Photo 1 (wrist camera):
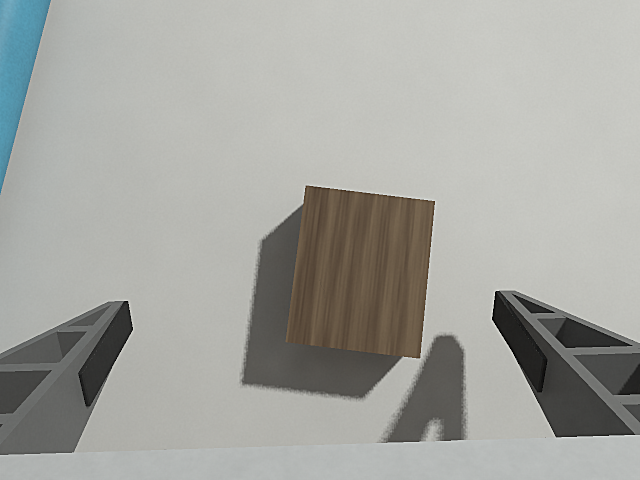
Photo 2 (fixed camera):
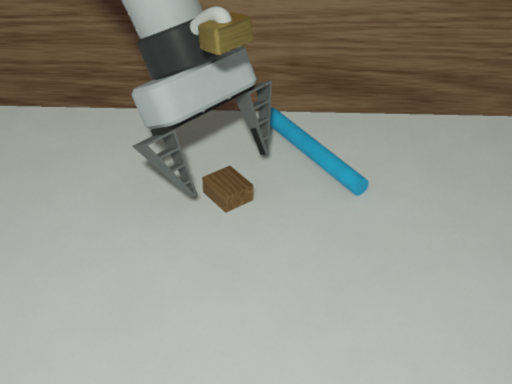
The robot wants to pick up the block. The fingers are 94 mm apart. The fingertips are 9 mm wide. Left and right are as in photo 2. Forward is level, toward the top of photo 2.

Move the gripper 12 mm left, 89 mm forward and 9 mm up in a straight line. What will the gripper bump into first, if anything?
Nothing
